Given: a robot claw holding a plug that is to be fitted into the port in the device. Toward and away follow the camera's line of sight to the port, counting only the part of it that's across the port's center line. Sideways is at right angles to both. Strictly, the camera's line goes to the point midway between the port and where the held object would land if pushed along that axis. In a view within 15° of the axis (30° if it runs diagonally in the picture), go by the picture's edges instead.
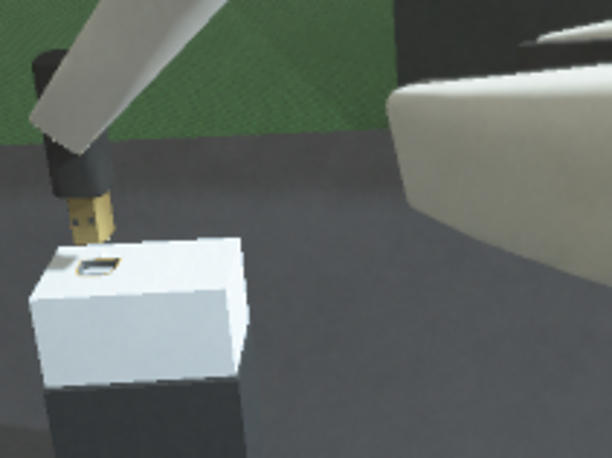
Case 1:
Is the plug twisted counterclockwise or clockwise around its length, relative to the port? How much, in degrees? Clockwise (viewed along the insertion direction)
Unclear from this view: somewhere between 16° clockwise and 21° counterclockwise. I'd look again from closer, or from another side.
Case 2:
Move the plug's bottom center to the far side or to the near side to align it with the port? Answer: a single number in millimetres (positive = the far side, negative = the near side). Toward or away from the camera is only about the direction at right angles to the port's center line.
+0.1
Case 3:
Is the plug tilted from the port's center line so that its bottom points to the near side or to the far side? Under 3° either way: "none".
none
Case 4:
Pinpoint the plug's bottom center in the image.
[92, 237]
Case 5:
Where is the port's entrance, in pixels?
[97, 267]
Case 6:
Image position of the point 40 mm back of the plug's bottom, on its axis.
[65, 69]
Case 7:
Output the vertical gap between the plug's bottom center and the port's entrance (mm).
7.6 mm
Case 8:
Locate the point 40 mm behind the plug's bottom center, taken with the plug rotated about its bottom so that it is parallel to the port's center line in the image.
[65, 69]
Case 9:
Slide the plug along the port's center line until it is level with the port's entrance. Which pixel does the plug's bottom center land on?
[97, 267]
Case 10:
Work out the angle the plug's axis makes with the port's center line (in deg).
0°
